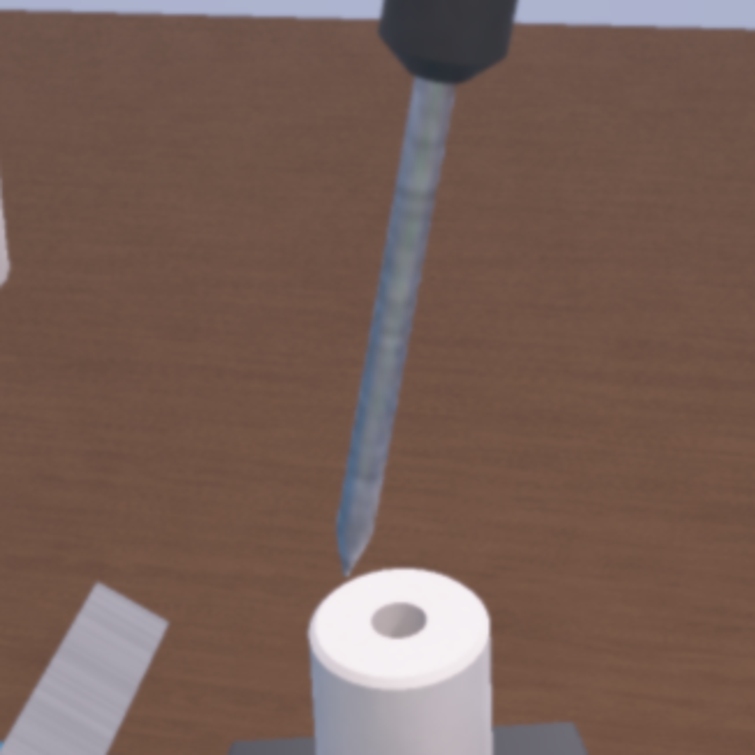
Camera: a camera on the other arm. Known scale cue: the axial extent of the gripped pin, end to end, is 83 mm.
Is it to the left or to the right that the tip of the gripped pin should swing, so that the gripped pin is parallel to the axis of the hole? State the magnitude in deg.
Right, 11°

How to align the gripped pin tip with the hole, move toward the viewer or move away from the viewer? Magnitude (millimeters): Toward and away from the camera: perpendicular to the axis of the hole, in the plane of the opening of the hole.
Away, 2.4 mm

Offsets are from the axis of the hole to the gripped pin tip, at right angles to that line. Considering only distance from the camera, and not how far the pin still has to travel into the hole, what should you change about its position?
Move it farther from the camera

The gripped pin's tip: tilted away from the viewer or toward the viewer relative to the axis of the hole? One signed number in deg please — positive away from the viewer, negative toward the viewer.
+6

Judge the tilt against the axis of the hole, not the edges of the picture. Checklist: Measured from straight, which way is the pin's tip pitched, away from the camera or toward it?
The tip is pitched 6° away from the camera.

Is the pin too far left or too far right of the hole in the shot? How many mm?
Left, 2.8 mm

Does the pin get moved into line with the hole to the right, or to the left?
right
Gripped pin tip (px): x=346, y=574
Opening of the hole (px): x=399, y=620
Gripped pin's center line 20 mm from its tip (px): x=405, y=245
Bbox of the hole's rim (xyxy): [370, 602, 427, 639]
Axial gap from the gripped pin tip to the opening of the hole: 4.8 mm
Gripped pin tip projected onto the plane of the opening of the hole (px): x=350, y=651
